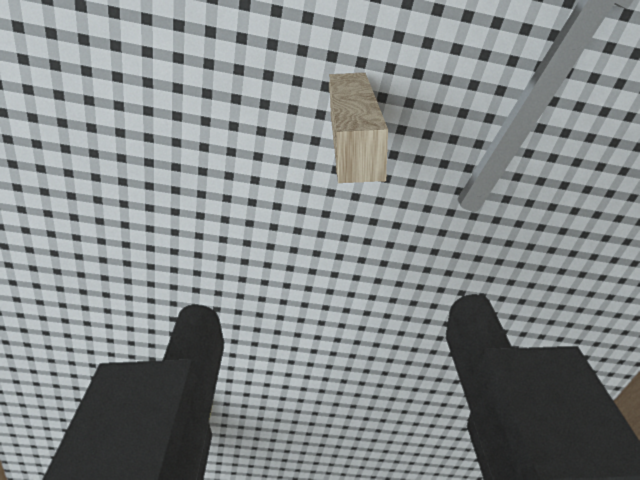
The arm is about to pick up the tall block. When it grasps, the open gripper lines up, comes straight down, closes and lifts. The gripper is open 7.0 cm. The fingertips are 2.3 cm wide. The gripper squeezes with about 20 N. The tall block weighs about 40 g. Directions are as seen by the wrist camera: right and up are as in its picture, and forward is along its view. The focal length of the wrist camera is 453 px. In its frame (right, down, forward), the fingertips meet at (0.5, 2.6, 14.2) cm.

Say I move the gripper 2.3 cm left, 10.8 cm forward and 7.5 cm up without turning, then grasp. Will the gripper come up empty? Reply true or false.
true

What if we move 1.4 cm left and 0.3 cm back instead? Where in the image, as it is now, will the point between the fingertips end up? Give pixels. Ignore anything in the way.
(288, 322)

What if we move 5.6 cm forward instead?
(330, 299)
